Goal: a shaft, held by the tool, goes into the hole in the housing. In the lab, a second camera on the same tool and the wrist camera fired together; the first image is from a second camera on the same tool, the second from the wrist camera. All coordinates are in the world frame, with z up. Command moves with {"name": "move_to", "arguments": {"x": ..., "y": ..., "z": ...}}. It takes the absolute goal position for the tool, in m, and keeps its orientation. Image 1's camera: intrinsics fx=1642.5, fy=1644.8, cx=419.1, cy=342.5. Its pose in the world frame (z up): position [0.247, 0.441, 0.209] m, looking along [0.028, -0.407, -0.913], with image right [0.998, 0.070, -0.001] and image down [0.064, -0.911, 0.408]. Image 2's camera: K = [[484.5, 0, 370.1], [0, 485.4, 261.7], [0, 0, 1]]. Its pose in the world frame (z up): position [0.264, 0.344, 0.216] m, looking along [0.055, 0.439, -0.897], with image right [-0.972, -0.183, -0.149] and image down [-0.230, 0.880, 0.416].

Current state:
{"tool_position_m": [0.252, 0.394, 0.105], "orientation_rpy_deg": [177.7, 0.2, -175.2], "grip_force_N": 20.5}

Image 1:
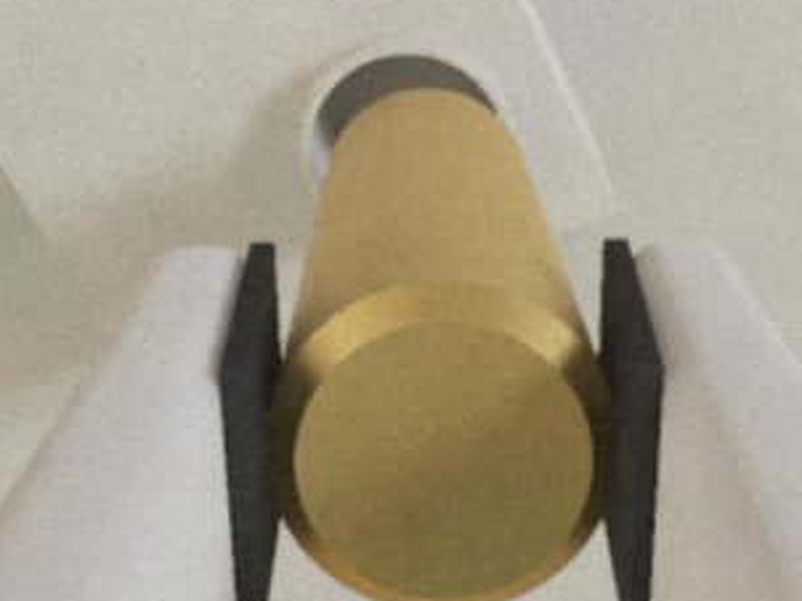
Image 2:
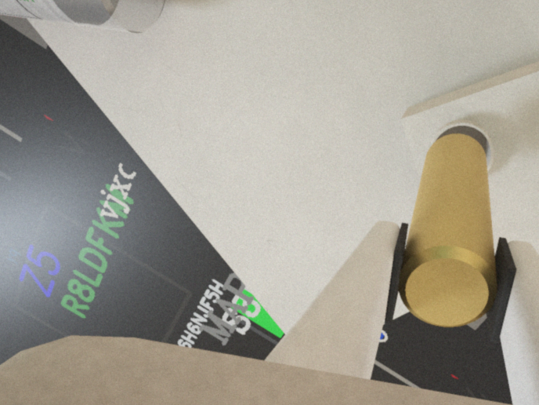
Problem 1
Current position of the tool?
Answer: [0.252, 0.394, 0.105]
